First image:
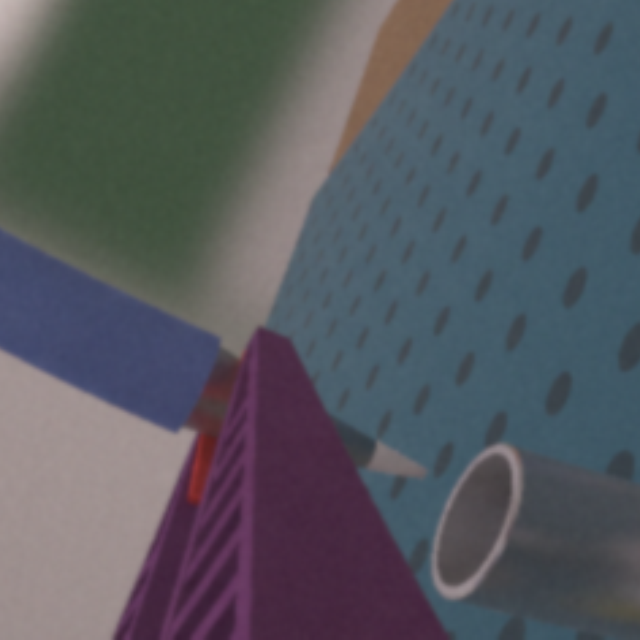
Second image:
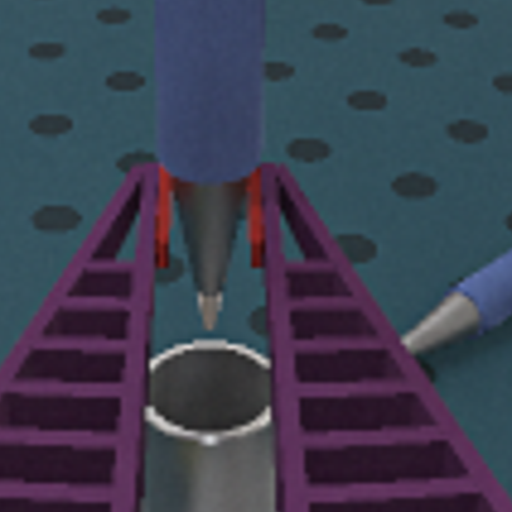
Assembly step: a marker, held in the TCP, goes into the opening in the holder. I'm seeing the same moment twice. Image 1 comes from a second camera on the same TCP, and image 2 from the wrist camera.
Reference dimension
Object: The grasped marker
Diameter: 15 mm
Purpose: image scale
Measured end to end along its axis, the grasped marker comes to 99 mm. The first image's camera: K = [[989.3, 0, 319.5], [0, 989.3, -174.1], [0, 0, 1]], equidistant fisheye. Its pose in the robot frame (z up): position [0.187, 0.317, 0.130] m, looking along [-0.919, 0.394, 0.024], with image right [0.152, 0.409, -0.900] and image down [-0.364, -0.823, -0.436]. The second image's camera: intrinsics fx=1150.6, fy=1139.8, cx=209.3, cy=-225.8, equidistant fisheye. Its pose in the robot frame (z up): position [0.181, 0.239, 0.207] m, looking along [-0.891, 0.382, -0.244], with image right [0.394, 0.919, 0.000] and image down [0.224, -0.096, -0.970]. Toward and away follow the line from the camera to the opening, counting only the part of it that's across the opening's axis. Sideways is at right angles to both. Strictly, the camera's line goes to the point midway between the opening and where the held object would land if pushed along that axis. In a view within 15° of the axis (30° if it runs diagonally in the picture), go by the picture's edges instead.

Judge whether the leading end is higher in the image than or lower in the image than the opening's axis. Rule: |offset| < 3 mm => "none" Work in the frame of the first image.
Higher
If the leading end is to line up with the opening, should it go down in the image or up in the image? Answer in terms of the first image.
Down
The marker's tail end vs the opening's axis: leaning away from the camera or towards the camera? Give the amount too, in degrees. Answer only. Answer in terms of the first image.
0 degrees
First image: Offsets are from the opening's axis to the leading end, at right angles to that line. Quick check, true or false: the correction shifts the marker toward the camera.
True
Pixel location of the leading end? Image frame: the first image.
(424, 473)
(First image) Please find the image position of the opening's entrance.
(473, 519)
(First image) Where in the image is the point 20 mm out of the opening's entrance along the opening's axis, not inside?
(338, 474)
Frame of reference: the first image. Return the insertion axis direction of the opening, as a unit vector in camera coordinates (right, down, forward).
[0.90, 0.44, -0.02]
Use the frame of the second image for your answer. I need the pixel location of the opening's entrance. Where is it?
(209, 388)
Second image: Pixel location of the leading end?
(209, 326)
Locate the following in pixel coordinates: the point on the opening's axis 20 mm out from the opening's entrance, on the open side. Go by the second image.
(209, 296)
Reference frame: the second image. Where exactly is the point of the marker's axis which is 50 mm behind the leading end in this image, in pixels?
(209, 60)
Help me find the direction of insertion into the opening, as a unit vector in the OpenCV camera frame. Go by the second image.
[0.00, 0.97, 0.24]
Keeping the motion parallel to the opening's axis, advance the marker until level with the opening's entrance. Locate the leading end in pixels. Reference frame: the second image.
(209, 356)
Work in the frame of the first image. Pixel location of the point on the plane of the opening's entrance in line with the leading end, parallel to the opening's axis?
(467, 487)
